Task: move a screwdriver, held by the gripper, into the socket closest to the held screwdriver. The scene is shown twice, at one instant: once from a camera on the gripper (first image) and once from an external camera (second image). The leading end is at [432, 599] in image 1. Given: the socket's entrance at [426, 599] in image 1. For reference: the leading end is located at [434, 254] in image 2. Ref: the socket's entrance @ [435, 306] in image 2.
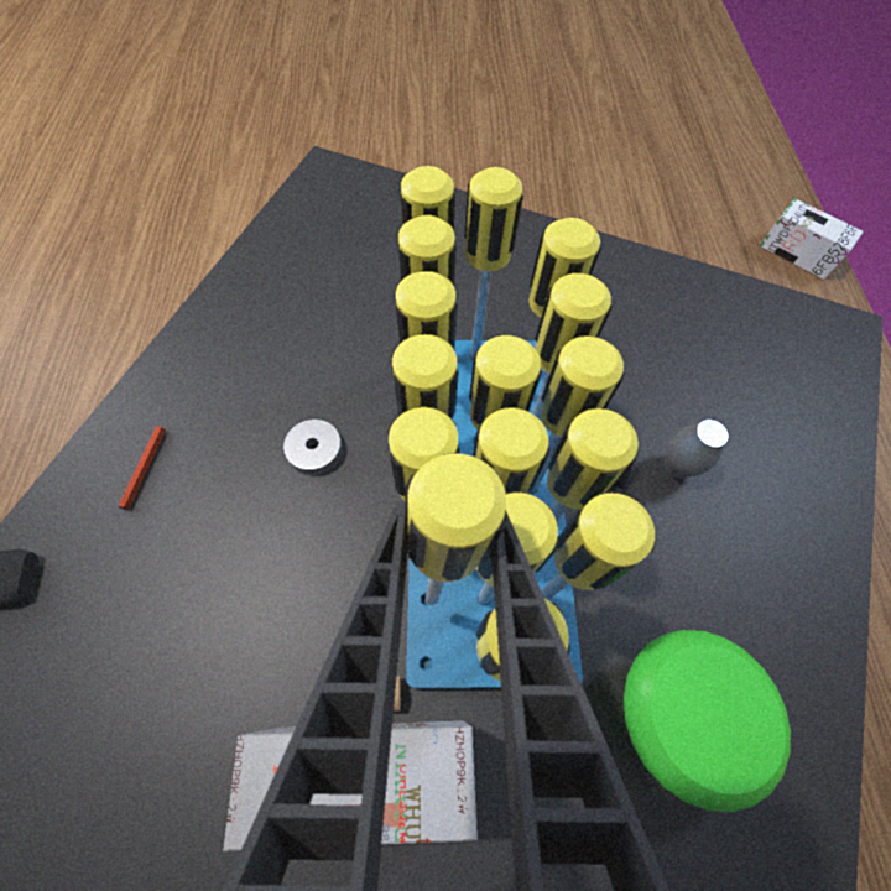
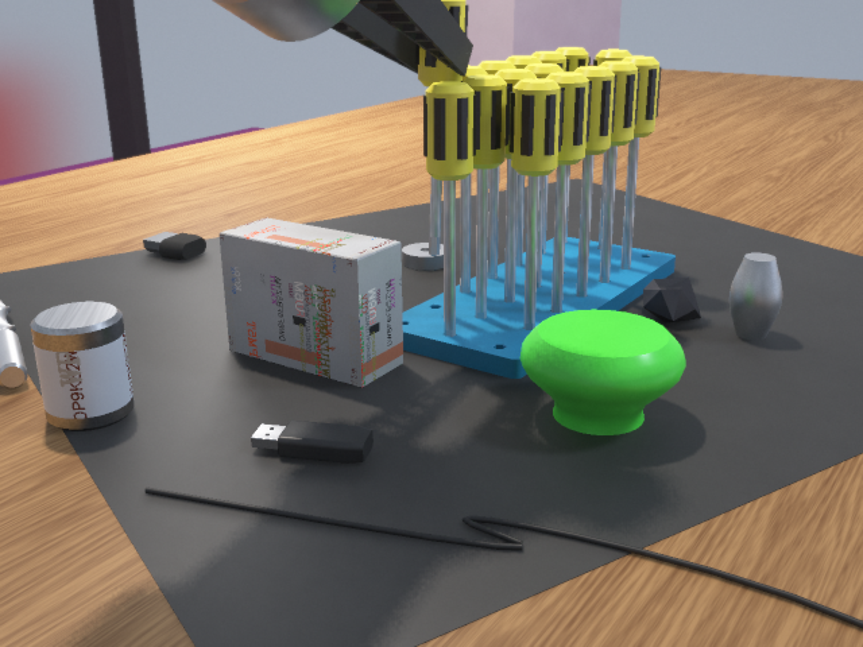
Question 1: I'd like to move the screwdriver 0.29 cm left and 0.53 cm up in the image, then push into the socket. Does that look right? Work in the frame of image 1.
No. Tilt the screwdriver's top 3° left, pivoting on its leading end. Then make that move, and push it straight in.
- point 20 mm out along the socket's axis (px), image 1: [426, 591]
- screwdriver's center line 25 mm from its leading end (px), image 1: [435, 587]
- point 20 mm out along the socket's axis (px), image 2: [435, 270]
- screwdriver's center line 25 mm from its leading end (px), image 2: [435, 206]
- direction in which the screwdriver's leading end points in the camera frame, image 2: [-0.03, 0.92, 0.38]
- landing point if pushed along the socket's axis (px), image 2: [434, 310]
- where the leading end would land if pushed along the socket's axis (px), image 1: [432, 610]
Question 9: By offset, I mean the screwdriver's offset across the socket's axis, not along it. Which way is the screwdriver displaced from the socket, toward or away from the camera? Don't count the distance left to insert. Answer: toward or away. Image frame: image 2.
toward
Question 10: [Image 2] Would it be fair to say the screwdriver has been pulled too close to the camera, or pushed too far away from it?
pulled
